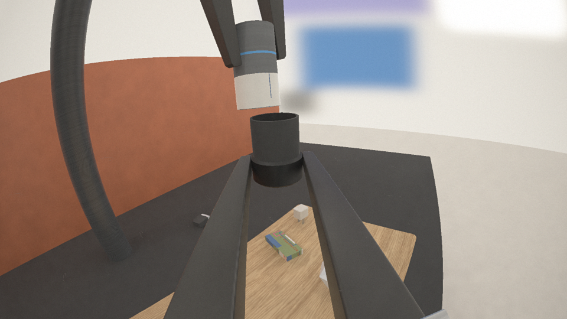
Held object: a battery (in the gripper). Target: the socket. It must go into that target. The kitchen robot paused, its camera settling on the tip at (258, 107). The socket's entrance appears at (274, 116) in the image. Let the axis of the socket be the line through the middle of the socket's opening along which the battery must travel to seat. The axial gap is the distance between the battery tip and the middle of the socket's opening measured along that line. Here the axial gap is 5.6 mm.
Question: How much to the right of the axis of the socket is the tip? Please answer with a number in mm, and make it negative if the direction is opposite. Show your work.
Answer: Tip at (258, 107), socket at (274, 116)
Gap along the axis ≈ 5.6 mm
Pushed straight in, it lands at (259, 116)
Its miss has a component of 14.6 px left
Scale that way ≈ 1.68 px/mm
Offset = 14.6 / 1.68 = 8.7 mm
So: -8.7

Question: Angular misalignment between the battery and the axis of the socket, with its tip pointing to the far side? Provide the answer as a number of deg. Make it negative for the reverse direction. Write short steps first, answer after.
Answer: If it were straight, the battery would be seen about 82° from end-on
It's seen about 89° from end-on
Its tail end leans 89 - 82 = 7° to the far side, so its tip points to the near side
So: -7

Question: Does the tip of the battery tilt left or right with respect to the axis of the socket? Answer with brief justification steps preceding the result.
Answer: Tip at (258, 107)
50 mm back along its center line: (252, 27)
If it were straight, that would be at (254, 24)
The difference has a component of 2.4 px left
At about 1.7 px/mm, that's 2.4 / 1.7 = 1.4 mm
Its tail end leans asin(1.4 / 50) = 2° that way, so its tip points right
So: Right

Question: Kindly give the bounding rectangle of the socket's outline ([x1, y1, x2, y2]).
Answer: [251, 112, 296, 121]

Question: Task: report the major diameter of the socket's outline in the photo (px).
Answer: 45 px

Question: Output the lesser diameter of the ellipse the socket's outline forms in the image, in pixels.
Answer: 8 px

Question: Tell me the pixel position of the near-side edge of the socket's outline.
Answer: (275, 120)

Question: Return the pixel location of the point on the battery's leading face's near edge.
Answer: (258, 108)

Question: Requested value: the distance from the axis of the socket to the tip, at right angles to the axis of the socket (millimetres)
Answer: 9.0 mm
